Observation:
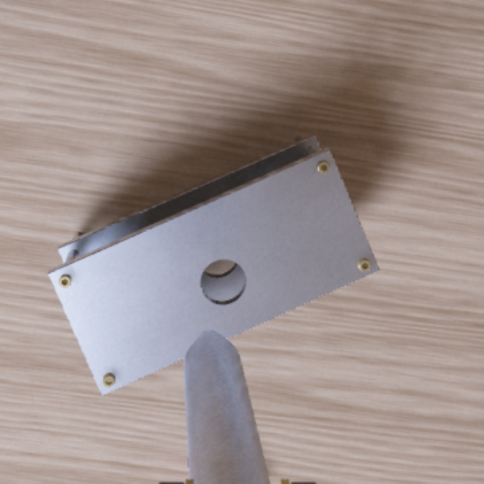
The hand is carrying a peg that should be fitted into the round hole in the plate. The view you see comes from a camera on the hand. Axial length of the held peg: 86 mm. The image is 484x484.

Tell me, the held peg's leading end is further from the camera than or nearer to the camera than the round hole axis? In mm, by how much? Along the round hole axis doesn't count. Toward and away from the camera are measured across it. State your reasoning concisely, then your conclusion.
Leading end at (209, 346), round hole at (223, 282)
Gap along the axis ≈ 41.0 mm
Pushed straight in, it lands at (200, 281)
Its miss has a component of 5.5 px nearer to the camera
Scale that way ≈ 2.38 px/mm
Offset = 5.5 / 2.38 = 2.3 mm
So: nearer, 2.3 mm
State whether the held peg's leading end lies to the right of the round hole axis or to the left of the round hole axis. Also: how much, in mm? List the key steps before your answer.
Leading end at (209, 346), round hole at (223, 282)
Gap along the axis ≈ 41.0 mm
Pushed straight in, it lands at (200, 281)
Its miss has a component of 22.8 px to the left
Scale that way ≈ 2.42 px/mm
Offset = 22.8 / 2.42 = 9.4 mm
So: left, 9.4 mm
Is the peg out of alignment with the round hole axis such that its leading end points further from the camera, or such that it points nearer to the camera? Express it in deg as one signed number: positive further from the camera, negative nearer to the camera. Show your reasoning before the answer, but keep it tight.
Leading end at (209, 346)
50 mm back along its center line: (226, 461)
If it were straight, that would be at (228, 478)
The difference has a component of 16.3 px nearer to the camera
At about 3.94 px/mm, that's 16.3 / 3.94 = 4.1 mm
Its tail end leans asin(4.1 / 50) = 5° that way, so its leading end points further from the camera
So: 5
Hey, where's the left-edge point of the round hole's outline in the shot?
(200, 286)
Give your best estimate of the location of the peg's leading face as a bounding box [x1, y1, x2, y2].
[193, 330, 224, 362]
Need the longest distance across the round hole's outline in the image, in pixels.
47 px
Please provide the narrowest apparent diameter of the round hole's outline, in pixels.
45 px
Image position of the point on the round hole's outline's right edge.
(245, 277)
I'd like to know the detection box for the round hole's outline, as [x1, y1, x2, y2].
[200, 259, 246, 304]
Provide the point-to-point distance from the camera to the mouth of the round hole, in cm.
25.5 cm
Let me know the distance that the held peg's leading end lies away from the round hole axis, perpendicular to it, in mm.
9.7 mm
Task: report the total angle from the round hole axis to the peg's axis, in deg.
5°
